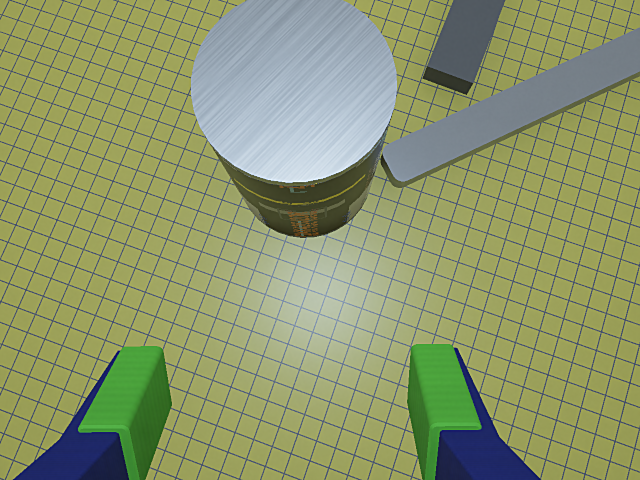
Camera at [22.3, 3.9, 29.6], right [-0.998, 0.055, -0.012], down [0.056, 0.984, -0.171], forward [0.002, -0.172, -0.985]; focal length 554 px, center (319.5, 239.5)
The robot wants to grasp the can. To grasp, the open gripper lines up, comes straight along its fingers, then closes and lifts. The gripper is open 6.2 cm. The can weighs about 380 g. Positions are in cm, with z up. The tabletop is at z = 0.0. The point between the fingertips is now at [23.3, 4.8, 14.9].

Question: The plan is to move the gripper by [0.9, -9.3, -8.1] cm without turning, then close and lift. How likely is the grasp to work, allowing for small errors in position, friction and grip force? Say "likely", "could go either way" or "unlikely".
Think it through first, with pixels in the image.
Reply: Open fingertips: [198, 144] and [342, 142]
Their height above the table: 6.8 cm
Way in: a finger hits the can at [348, 165].
Answer: unlikely

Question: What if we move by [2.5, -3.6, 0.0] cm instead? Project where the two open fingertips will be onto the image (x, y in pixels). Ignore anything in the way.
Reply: [74, 243] and [303, 241]
